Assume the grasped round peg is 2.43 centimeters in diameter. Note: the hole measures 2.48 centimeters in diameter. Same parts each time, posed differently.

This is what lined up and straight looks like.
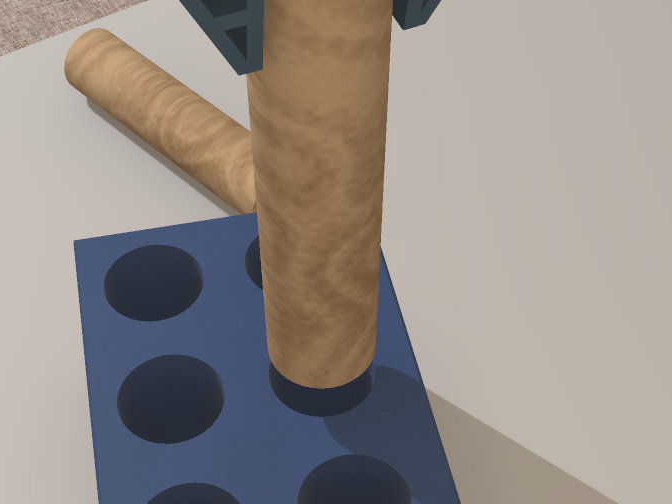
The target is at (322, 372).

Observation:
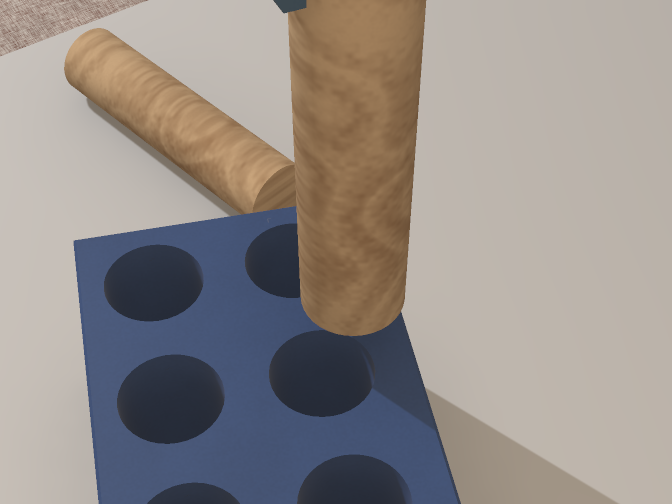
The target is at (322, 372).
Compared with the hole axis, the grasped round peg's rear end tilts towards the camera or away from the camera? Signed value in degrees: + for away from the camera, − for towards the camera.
0

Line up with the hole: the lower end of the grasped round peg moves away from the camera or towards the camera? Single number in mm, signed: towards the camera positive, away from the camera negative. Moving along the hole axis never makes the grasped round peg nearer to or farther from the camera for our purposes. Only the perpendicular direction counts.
15.1

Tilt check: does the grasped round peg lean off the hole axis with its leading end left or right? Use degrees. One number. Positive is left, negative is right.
0

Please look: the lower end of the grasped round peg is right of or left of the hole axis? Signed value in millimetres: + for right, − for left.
7.1
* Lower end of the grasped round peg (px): (352, 294)
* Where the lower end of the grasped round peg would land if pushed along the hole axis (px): (352, 321)

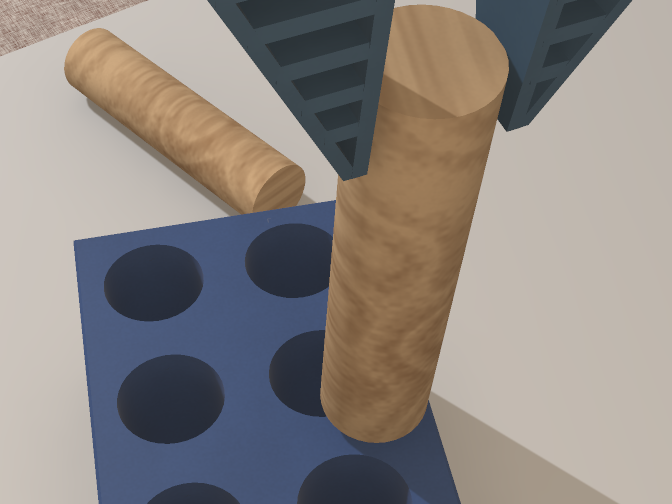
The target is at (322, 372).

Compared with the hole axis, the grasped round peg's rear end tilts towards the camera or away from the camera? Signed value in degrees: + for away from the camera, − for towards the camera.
-4

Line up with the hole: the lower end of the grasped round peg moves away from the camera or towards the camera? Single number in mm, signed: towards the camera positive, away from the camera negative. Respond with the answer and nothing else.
-8.2

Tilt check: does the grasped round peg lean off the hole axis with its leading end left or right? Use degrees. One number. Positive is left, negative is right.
3

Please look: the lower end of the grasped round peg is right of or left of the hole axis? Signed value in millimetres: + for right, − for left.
12.0
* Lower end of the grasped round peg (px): (373, 395)
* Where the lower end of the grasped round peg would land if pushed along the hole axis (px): (373, 402)

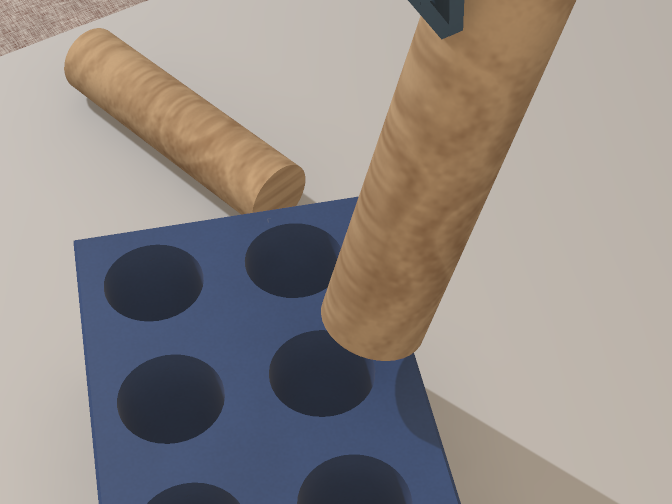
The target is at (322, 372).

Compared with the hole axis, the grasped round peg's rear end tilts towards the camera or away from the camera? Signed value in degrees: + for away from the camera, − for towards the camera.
6

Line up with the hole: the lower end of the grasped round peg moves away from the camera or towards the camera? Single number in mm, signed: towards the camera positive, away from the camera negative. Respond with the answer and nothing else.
6.1

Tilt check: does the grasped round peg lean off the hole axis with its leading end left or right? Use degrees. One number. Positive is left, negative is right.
14

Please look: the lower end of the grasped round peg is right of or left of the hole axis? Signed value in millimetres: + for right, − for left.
11.5
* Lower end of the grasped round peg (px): (373, 320)
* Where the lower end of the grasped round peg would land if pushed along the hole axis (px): (371, 352)

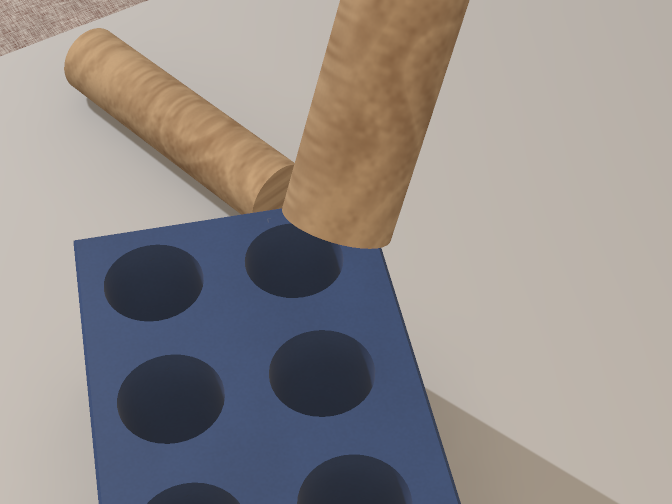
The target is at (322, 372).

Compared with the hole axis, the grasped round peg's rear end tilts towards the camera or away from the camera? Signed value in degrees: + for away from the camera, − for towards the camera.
27

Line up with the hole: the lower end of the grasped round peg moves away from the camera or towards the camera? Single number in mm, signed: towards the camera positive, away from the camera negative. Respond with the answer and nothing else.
13.9

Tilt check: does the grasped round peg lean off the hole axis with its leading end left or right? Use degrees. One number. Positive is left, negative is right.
16

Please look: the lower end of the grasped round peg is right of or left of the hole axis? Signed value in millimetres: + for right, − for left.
3.5
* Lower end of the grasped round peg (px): (336, 223)
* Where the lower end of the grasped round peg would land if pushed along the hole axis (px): (336, 325)
